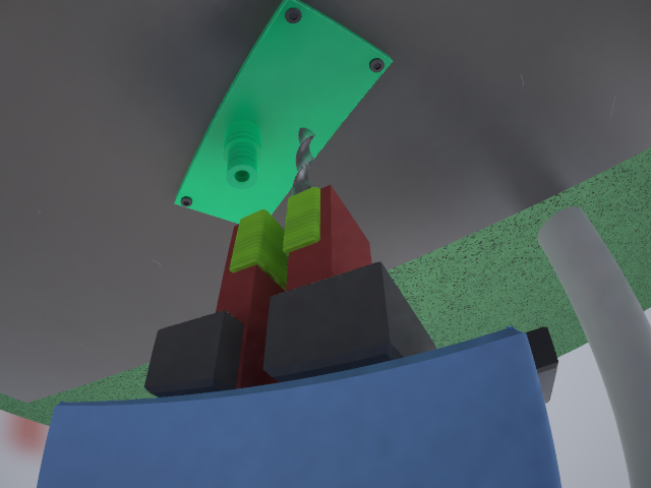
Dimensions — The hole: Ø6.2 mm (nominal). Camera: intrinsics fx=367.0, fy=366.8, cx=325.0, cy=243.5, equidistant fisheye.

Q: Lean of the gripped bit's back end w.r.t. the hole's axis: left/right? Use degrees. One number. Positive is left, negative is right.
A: 9
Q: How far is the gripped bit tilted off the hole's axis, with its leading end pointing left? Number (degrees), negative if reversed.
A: -9
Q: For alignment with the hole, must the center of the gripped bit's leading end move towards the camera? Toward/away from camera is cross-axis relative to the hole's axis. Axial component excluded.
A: no
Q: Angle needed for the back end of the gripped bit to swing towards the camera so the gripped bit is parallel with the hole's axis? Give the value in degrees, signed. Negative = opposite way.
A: -2
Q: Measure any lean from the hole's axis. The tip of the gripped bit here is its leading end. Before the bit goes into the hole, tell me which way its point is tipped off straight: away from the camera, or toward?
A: Away
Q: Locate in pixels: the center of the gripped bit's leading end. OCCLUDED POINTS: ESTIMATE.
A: (307,131)
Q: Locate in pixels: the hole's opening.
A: (242,177)
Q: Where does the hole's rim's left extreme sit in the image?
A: (234,178)
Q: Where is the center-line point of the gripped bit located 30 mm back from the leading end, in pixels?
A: (303,185)
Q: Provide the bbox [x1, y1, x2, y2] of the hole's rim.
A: [234, 171, 249, 183]
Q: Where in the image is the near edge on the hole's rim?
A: (241,171)
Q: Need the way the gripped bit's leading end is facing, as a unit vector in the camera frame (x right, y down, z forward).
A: [0.00, -0.75, 0.67]
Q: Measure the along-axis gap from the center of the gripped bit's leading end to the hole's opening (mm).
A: 4.8 mm
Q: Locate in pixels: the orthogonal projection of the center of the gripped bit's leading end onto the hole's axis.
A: (241,185)
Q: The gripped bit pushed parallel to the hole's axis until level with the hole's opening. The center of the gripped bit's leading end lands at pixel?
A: (305,124)
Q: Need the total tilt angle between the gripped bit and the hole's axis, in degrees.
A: 9 deg
